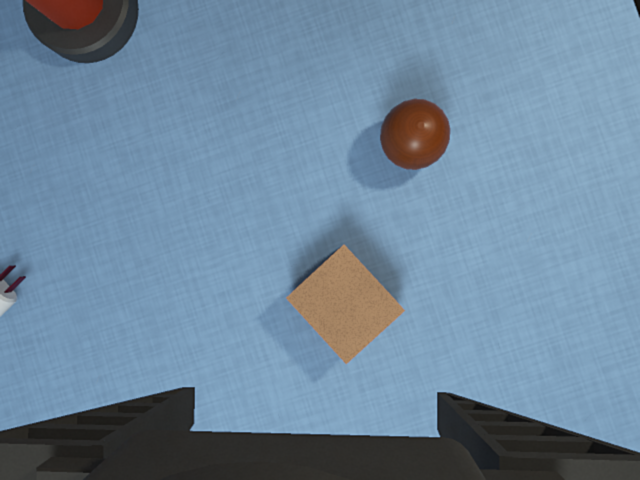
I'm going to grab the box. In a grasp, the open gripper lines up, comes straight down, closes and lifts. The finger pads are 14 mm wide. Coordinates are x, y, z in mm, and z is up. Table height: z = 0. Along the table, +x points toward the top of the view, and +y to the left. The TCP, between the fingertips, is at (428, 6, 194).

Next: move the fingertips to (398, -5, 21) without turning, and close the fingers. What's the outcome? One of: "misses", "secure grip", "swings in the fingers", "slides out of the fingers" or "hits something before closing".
slides out of the fingers

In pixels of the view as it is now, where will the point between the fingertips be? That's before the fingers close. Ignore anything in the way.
(341, 363)

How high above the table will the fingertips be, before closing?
21 mm

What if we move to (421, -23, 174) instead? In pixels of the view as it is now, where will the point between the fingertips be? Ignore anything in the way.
(385, 408)

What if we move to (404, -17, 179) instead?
(371, 455)

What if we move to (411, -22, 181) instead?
(385, 438)

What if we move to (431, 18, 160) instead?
(290, 371)

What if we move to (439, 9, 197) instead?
(304, 380)

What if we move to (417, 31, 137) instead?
(270, 386)

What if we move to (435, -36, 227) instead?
(446, 426)
